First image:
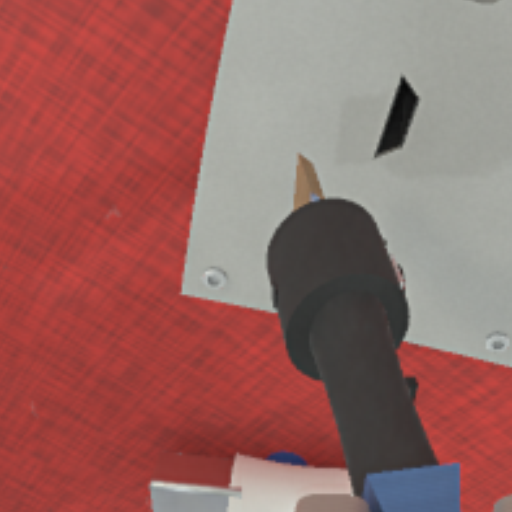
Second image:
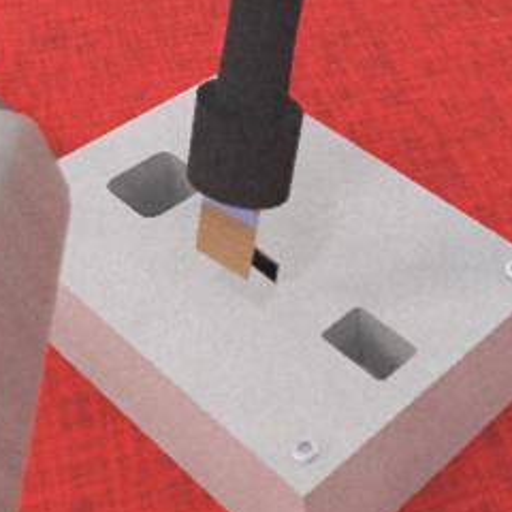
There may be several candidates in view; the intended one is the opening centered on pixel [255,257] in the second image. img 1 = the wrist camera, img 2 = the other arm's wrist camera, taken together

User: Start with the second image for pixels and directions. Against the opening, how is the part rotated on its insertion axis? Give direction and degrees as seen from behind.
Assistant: Anticlockwise 8°

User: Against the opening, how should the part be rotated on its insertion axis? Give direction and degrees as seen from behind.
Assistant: Clockwise 8°

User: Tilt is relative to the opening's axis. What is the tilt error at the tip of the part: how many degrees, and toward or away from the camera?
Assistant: 10° toward the camera

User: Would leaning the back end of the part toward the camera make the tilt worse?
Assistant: No

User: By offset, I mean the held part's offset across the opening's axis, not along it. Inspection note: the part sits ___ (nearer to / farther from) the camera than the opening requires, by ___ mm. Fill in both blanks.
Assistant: Nearer to, 12.7 mm

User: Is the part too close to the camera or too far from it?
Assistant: Too close

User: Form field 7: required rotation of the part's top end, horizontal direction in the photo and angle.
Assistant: Left, 14°

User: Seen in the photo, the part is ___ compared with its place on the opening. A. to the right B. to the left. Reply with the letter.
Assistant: B

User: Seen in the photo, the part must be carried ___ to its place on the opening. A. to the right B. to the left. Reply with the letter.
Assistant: A
